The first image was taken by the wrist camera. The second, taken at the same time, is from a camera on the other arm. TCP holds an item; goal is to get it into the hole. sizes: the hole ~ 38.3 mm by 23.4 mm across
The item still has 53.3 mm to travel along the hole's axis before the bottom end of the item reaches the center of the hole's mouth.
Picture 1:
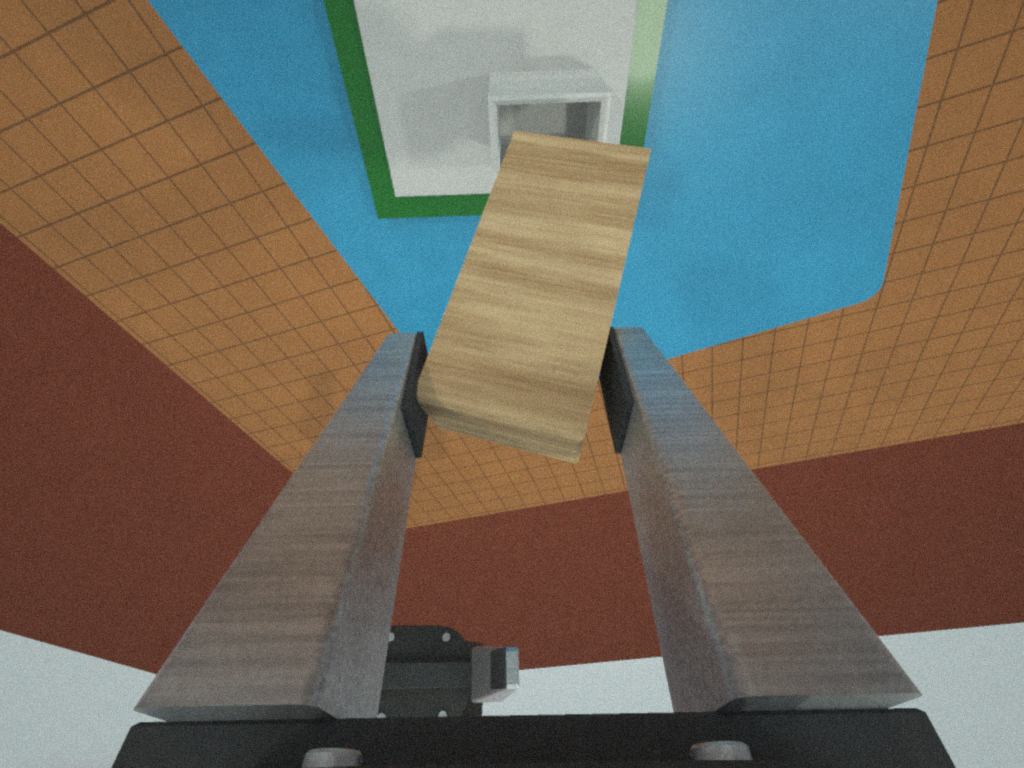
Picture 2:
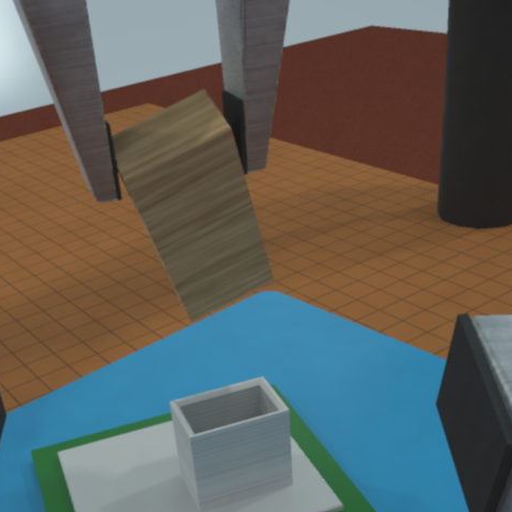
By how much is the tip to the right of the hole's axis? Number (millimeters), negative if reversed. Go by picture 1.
7
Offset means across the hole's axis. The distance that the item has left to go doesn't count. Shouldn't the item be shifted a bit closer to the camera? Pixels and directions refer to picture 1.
No
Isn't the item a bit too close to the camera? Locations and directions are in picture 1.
Yes
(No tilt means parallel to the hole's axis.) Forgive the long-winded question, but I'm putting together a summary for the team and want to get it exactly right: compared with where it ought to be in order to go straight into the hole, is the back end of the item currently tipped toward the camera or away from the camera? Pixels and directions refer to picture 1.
Away
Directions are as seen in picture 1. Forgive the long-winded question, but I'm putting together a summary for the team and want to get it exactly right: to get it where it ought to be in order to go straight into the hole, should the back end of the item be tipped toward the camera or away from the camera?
Toward
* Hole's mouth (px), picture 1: [548, 139]
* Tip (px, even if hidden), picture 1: [579, 170]
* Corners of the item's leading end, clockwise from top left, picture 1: [518, 131], [648, 148], [634, 206], [522, 188]
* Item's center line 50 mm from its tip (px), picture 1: [534, 320]
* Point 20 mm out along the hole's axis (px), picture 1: [552, 158]
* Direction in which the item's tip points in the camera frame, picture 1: [0.27, -0.90, 0.34]
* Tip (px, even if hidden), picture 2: [222, 283]
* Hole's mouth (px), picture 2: [228, 405]
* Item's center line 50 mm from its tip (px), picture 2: [190, 198]
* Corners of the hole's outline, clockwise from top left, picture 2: [178, 403], [259, 381], [279, 407], [194, 431]
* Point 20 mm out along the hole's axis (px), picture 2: [224, 365]
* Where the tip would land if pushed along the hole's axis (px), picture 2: [233, 394]
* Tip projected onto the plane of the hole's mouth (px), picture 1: [562, 117]
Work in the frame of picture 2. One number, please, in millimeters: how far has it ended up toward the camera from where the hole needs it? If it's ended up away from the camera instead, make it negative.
-8 mm
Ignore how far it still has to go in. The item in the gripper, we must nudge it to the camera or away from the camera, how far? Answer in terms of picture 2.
To the camera, 8 mm.
